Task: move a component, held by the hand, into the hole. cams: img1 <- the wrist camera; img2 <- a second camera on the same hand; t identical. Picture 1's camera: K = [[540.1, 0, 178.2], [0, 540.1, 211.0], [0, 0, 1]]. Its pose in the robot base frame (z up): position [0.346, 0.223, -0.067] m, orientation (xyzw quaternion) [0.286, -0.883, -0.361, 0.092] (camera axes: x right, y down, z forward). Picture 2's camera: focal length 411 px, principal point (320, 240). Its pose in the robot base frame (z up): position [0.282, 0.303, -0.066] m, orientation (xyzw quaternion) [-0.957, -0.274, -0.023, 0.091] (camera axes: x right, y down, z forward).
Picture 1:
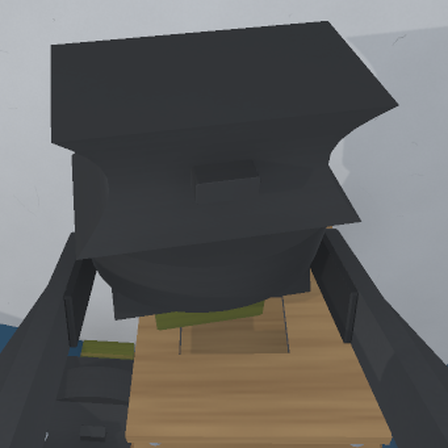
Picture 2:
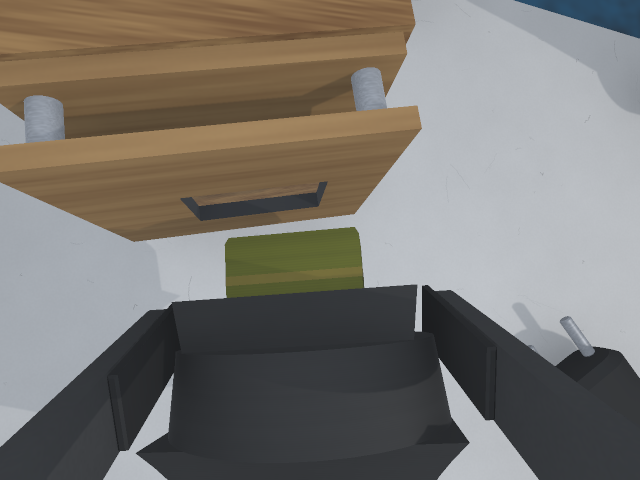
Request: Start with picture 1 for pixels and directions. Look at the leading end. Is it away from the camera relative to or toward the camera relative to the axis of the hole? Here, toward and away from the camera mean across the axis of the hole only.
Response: away
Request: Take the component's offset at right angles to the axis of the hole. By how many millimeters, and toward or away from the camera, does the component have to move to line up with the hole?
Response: 2.7 mm toward the camera.
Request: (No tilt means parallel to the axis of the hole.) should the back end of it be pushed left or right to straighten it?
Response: left
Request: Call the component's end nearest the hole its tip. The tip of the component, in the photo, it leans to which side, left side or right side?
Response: left
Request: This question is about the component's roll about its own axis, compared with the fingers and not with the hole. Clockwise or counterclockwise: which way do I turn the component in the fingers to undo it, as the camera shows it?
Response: clockwise
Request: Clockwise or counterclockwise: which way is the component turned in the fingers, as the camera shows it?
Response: counterclockwise
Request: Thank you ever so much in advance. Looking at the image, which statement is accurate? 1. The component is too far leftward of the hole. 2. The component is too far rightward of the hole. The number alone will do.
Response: 1
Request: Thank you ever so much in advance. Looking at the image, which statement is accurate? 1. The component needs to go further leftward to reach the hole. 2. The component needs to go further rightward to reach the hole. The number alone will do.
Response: 2
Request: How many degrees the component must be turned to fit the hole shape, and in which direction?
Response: 12.2° clockwise
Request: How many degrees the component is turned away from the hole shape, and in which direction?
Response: 12.2° counterclockwise
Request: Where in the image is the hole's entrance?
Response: (232, 320)
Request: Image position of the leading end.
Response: (202, 294)
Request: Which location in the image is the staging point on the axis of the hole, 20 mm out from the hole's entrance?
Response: (231, 274)
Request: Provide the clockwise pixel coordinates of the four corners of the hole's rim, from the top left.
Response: (182, 291), (282, 289), (289, 353), (178, 354)
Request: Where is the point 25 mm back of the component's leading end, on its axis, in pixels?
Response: (204, 230)
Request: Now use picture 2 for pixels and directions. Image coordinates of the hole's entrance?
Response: (258, 203)
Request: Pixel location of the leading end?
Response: (298, 239)
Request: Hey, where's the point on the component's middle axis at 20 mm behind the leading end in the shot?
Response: (303, 329)
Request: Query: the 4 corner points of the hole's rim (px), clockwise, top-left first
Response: (179, 198), (328, 181), (318, 206), (200, 221)
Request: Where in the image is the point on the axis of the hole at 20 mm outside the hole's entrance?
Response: (269, 293)
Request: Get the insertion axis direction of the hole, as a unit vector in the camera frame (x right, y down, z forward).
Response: [-0.15, -0.98, 0.15]
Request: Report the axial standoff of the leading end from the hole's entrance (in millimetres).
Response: 8.9
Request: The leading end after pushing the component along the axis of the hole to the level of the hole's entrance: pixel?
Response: (293, 201)
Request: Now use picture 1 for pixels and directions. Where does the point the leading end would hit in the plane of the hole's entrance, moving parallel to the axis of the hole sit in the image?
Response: (204, 313)
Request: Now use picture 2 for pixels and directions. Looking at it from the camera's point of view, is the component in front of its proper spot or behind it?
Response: behind
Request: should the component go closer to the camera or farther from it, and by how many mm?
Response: closer to the camera, 2.5 mm
